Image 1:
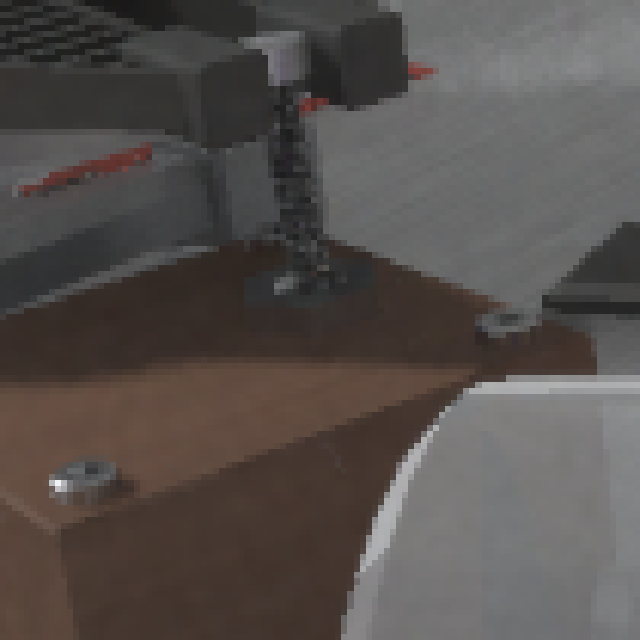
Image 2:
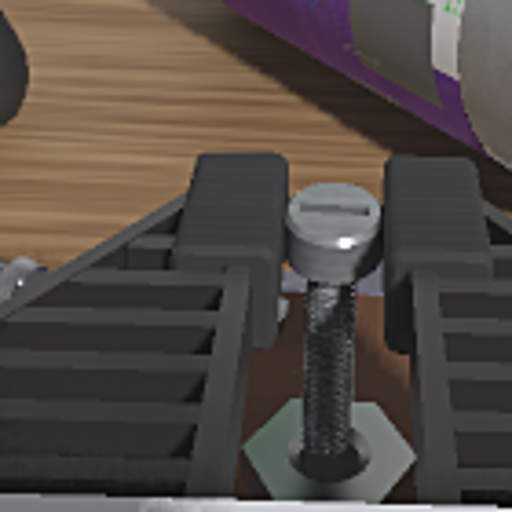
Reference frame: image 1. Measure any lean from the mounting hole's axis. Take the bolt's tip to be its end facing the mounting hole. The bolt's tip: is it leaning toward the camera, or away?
toward
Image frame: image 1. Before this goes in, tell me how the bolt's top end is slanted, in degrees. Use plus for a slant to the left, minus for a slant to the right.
+3°
